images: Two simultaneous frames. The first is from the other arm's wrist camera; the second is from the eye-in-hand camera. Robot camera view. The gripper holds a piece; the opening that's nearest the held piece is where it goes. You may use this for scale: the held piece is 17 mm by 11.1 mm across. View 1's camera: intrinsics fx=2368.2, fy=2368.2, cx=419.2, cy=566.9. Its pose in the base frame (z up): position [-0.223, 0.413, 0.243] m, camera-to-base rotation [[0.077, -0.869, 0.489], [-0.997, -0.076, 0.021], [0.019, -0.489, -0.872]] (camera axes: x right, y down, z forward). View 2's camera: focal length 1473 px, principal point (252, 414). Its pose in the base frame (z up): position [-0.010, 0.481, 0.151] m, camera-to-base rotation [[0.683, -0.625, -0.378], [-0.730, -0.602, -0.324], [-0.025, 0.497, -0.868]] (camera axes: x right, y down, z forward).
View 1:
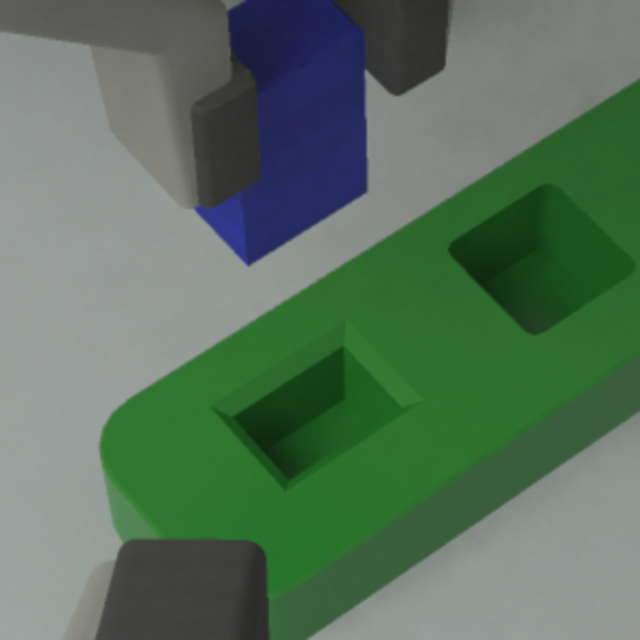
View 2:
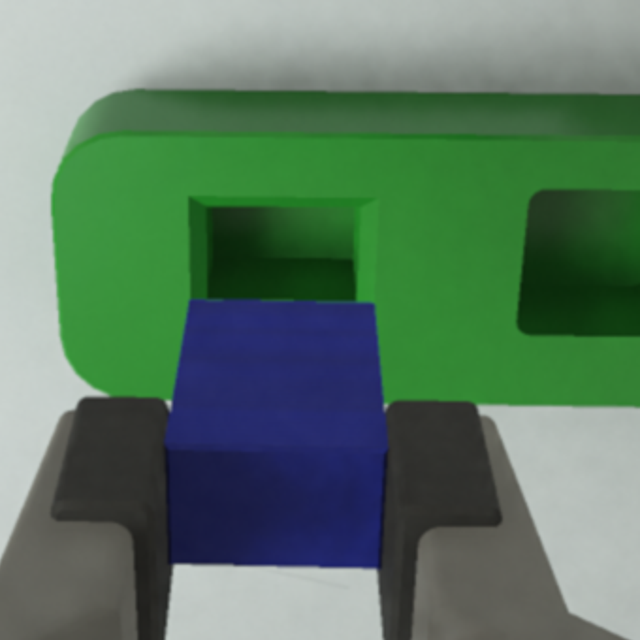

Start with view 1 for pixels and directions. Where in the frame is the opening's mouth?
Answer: (316, 403)
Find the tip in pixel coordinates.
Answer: (279, 200)
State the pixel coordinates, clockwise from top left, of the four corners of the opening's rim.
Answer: (231, 408), (343, 336), (401, 398), (288, 472)
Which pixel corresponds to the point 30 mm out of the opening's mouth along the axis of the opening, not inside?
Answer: (311, 259)
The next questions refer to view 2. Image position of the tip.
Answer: (281, 353)
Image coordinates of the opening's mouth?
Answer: (282, 261)
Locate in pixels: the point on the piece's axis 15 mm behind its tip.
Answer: (278, 432)
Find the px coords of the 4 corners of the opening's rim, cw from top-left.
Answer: (205, 212), (361, 213), (357, 308), (206, 306)
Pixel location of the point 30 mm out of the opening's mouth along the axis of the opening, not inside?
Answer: (280, 385)
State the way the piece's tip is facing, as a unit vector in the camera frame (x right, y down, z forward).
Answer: [0.03, -0.48, 0.88]
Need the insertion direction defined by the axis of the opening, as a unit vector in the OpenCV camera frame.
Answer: [0.03, -0.50, 0.87]
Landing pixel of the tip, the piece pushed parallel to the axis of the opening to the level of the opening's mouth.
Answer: (283, 213)
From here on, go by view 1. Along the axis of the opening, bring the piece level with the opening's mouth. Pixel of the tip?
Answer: (288, 372)
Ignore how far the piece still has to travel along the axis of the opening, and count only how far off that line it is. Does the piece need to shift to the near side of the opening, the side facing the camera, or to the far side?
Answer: near
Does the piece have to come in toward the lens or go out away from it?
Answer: in
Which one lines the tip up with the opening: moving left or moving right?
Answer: Right
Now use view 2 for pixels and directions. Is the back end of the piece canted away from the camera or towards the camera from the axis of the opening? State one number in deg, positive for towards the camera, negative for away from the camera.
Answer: 1
